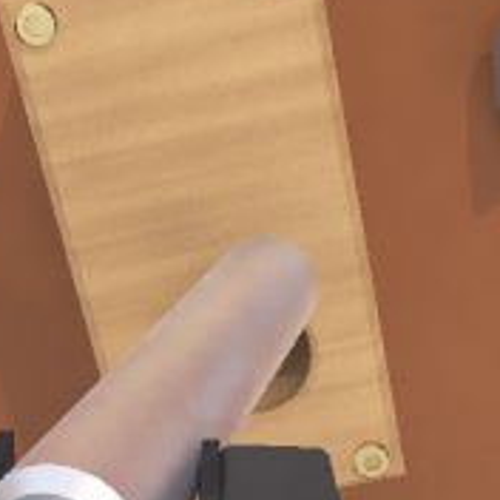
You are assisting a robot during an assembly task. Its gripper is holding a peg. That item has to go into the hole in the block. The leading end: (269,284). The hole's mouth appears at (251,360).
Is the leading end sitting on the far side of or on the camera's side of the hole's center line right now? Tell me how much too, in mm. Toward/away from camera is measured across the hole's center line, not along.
camera's side, 15.1 mm
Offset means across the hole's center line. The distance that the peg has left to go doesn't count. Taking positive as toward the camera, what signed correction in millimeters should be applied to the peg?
-15.1 mm
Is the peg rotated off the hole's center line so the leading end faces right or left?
right
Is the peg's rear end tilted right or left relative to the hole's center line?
left
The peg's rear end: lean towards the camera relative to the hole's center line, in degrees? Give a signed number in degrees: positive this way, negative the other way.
3.5
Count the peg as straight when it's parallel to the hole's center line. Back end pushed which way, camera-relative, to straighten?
Away from the camera.
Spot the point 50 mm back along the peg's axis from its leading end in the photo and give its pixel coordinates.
(186,389)
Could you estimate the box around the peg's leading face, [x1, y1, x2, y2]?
[231, 245, 309, 322]
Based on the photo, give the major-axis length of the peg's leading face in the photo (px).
79 px
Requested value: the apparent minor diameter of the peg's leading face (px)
76 px
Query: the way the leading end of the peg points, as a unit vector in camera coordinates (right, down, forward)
[0.27, -0.41, 0.87]
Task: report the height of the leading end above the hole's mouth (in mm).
7.9 mm
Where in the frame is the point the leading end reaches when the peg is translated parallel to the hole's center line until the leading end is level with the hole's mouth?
(267,270)
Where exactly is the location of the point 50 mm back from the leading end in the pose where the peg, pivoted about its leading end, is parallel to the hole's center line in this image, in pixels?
(288,404)
